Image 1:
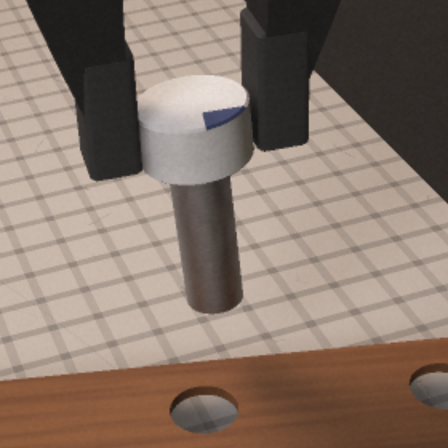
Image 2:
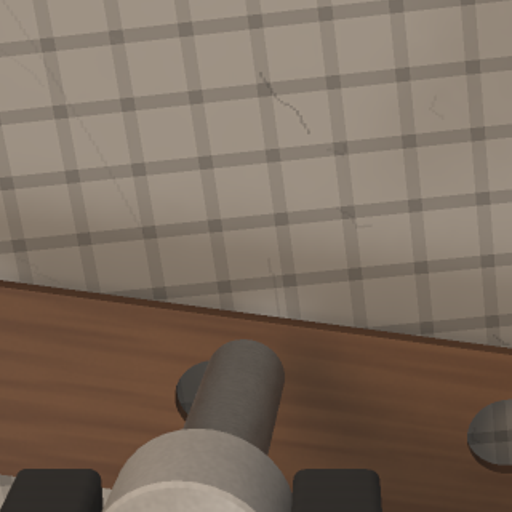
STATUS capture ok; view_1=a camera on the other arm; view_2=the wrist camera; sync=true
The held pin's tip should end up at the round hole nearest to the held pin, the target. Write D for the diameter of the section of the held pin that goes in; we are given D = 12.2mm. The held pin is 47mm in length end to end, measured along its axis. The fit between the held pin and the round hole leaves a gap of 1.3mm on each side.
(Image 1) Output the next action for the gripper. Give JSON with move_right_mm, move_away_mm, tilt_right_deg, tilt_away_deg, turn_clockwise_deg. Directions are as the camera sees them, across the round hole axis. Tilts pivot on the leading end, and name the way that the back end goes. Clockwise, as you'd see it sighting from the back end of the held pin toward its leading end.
{"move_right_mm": -3.4, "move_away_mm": -15.7, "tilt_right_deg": 4, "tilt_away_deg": -1, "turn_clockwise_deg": 0}
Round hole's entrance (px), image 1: [204, 409]
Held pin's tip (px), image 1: [214, 296]
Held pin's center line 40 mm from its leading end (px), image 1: [194, 134]
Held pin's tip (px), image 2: [245, 375]
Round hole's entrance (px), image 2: [216, 398]
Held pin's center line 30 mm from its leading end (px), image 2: [211, 486]
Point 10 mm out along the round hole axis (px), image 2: [210, 429]
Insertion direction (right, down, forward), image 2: [0.03, -0.28, 0.96]
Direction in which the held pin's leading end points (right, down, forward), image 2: [0.09, -0.25, 0.96]
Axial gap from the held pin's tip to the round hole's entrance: 18.3 mm
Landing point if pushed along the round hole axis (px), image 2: [254, 322]
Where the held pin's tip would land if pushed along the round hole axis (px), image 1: [217, 360]
